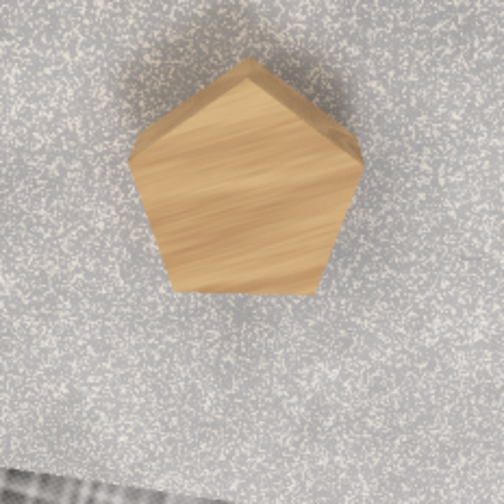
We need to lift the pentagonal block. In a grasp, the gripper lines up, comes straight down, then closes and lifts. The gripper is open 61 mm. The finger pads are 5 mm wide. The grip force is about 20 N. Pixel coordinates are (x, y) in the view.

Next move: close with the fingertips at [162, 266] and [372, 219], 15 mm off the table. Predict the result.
It's held firmly, and lifts cleanly.
